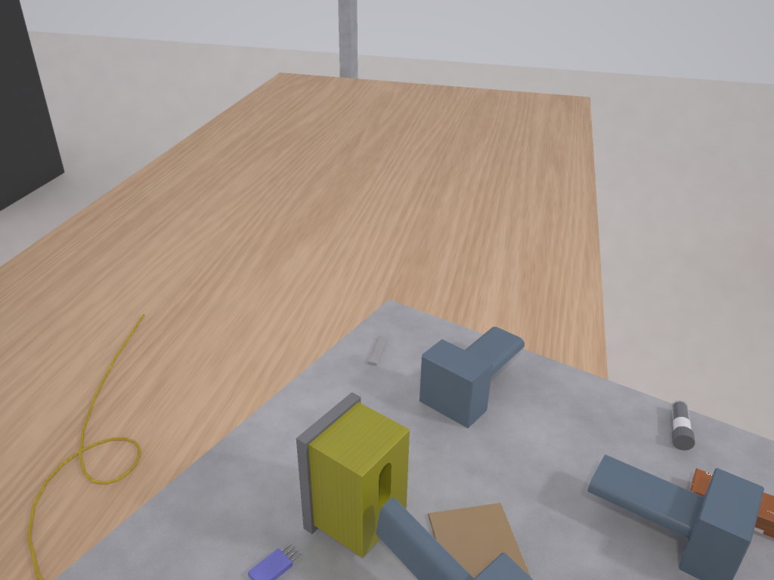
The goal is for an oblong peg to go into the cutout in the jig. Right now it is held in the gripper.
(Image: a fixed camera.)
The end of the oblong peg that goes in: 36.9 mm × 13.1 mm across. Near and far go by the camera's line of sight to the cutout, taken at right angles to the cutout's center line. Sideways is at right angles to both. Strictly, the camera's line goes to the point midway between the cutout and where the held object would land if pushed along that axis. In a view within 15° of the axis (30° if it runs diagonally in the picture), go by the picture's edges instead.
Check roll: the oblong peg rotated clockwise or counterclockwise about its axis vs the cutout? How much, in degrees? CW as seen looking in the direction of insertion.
0°
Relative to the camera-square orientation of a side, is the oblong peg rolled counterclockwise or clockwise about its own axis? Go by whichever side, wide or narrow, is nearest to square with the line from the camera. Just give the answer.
Clockwise
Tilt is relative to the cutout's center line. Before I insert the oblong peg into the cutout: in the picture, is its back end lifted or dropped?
Dropped
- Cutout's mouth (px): (384, 485)
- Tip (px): (385, 516)
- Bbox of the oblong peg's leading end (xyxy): [375, 497, 395, 535]
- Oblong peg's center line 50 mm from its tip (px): (441, 574)
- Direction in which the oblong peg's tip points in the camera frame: [-0.67, -0.52, 0.53]
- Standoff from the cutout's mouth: 9.5 mm
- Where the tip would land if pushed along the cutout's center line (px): (373, 509)
